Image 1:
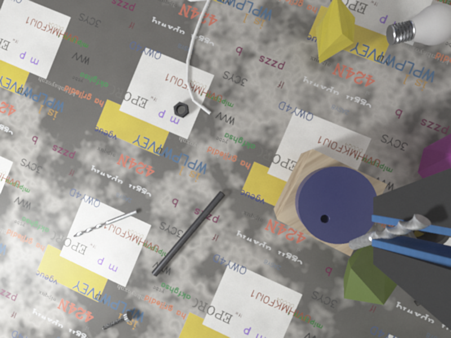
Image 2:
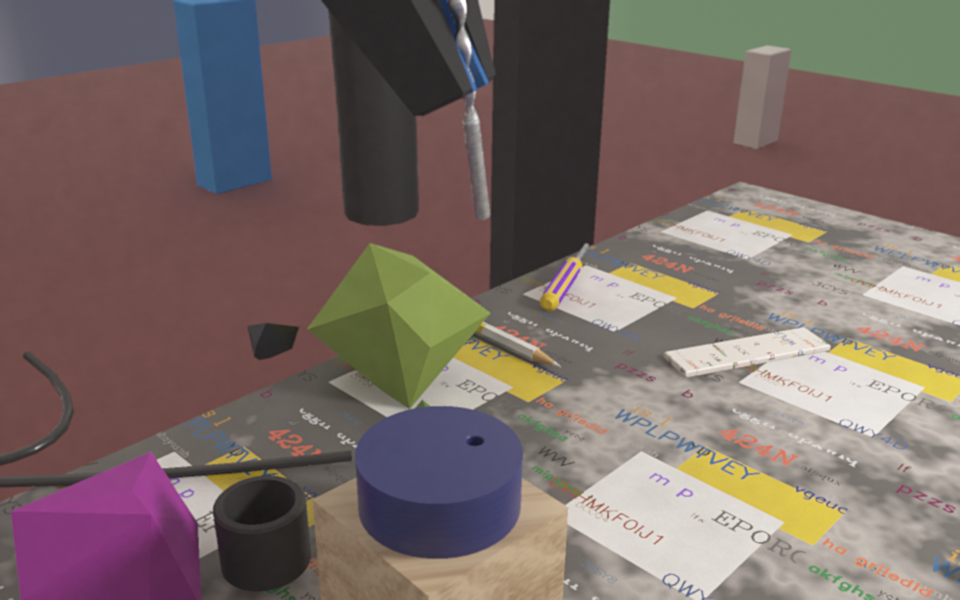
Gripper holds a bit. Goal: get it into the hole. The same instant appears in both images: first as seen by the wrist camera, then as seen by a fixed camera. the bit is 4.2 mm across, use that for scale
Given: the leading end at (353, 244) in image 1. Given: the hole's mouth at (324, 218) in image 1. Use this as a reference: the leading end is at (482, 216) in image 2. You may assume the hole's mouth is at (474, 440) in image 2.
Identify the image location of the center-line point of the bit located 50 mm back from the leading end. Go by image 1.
(396, 229)
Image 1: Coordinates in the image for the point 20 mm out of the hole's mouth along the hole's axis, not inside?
(331, 223)
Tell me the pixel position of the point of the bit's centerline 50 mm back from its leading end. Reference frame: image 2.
(461, 48)
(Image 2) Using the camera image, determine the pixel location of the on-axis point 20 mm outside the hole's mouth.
(475, 384)
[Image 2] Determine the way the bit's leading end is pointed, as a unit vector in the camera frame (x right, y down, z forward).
[0.10, 0.74, 0.67]
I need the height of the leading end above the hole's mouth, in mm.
73.5 mm
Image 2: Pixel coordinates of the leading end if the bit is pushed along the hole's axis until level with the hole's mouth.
(479, 440)
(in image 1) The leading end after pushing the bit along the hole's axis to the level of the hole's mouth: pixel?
(322, 220)
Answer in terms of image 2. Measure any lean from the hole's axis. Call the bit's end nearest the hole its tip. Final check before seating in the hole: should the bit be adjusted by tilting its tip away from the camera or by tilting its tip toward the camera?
It should be adjusted by tilting its tip 17° toward the camera.
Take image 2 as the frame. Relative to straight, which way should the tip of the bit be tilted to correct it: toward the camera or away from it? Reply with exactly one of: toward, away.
toward
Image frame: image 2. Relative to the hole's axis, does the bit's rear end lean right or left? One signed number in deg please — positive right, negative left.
-6
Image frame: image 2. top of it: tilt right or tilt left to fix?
right
